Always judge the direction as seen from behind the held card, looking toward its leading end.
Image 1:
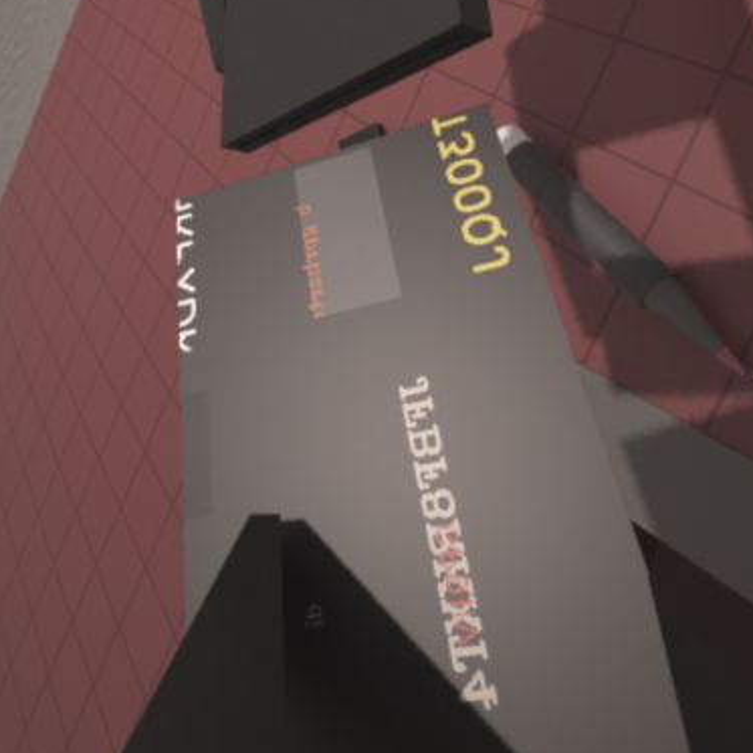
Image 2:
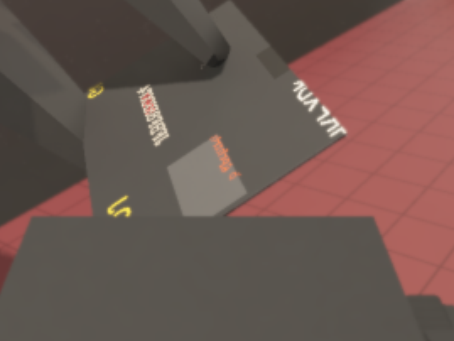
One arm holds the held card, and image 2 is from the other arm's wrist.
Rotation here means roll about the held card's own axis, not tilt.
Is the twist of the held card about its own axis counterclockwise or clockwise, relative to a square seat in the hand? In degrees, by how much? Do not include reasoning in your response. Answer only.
25 degrees counterclockwise
